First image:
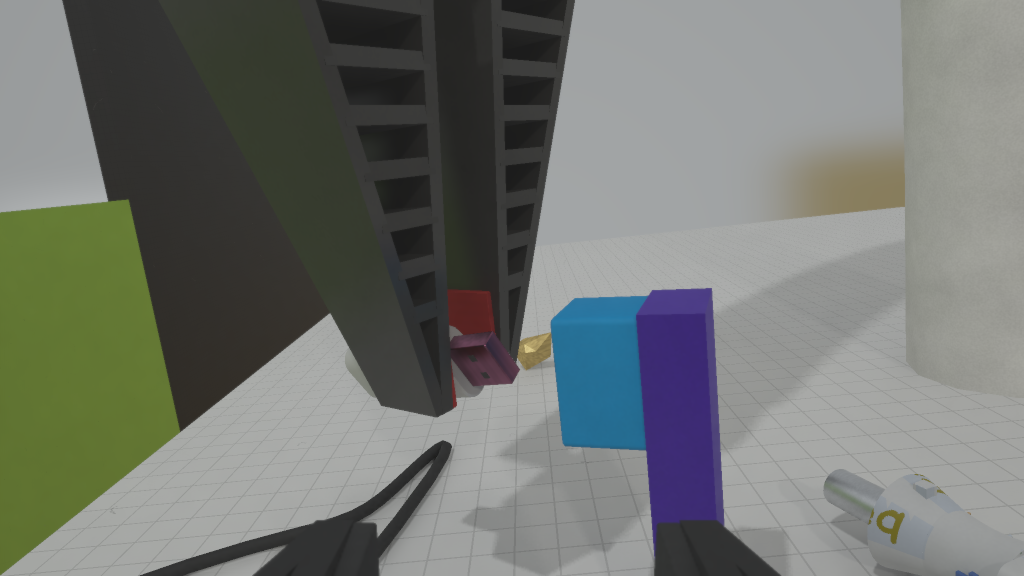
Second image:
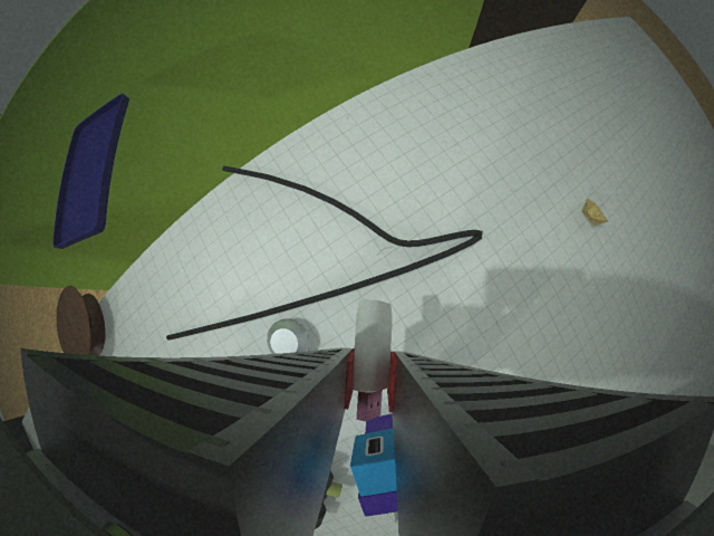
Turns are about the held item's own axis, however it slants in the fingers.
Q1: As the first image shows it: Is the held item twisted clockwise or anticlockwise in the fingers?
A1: anticlockwise
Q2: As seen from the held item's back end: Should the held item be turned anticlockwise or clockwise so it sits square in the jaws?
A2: anticlockwise
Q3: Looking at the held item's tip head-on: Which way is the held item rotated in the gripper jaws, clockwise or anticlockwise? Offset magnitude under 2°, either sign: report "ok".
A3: anticlockwise
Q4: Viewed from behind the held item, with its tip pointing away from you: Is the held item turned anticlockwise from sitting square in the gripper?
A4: no
